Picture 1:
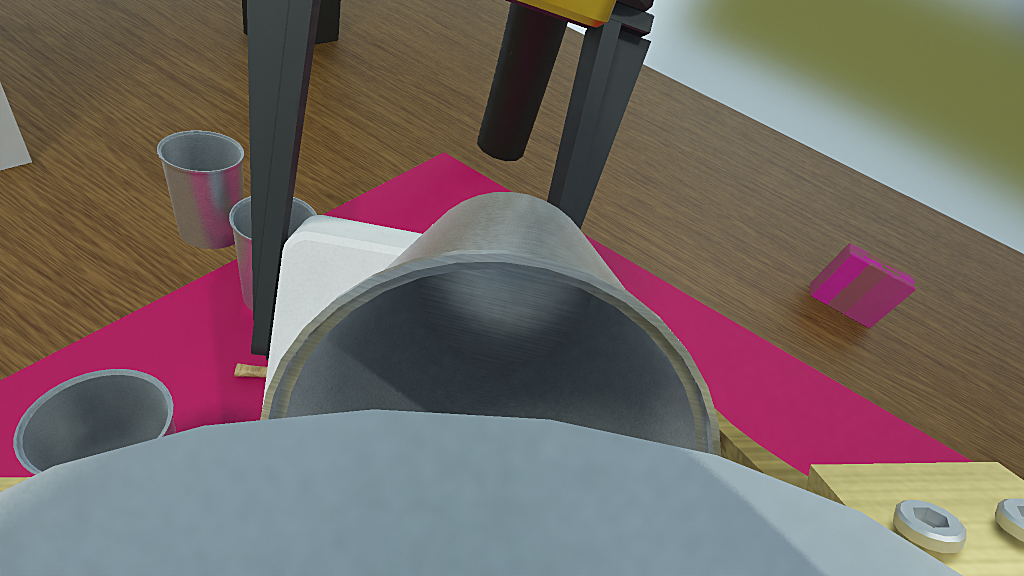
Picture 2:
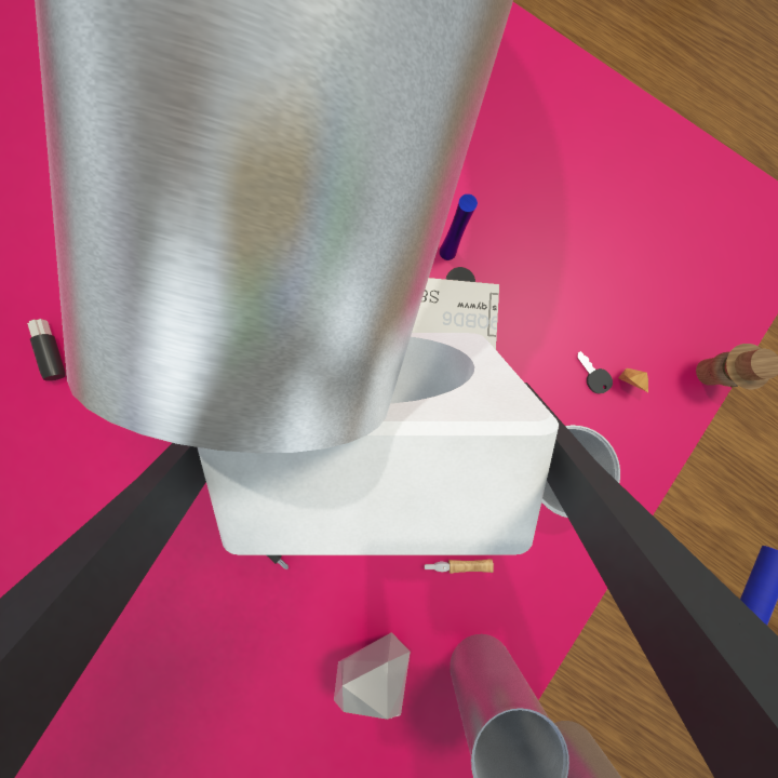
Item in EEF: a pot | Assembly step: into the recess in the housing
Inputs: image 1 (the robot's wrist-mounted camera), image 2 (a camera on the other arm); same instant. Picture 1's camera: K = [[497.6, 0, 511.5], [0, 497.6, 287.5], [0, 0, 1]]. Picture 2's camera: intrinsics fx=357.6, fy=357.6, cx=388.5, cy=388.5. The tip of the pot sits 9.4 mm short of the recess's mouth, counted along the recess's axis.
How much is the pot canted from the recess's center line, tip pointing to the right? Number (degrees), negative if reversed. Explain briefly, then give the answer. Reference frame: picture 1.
Tip at (505, 283)
50 mm back along its center line: (498, 356)
If it were straight, that would be at (561, 348)
The difference has a component of 61.0 px to the left
At about 4.8 px/mm, that's 61.0 / 4.8 = 12.7 mm
Its rear end leans asin(12.7 / 50) = 15° that way, so its tip points to the right
Answer: 15
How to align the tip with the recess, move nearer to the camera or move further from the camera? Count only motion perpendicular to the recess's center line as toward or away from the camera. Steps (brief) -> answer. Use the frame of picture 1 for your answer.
Picture 1: tip at (505, 283), recess at (405, 370)
Picture 2: tip at (253, 377), recess at (376, 361)
Let g be the gap along the axis, d the offset away from picture 1's camera, and s the offset to the right in picture 1
s ≈ 38.4 mm
In picture 1 it looks -21.7 mm out along the axis: 0.43 g + 0.87 d - 0.24 s = -21.7
In picture 2 it looks -3.0 mm out along the axis: 0.94 g + 0.29 d - 0.17 s = -3.0
Solving: g = 9.7 mm, d = -19.1 mm
Answer: further
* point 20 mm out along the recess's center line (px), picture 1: (408, 401)
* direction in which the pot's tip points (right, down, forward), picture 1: [0.01, -0.31, 0.95]
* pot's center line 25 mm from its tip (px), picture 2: (271, 245)
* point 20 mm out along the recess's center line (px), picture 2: (375, 292)
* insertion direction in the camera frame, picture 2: [0.00, 0.91, 0.41]
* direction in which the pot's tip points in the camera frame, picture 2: [-0.25, 0.92, 0.32]
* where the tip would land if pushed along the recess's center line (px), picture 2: (260, 419)
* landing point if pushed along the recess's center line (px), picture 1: (498, 275)
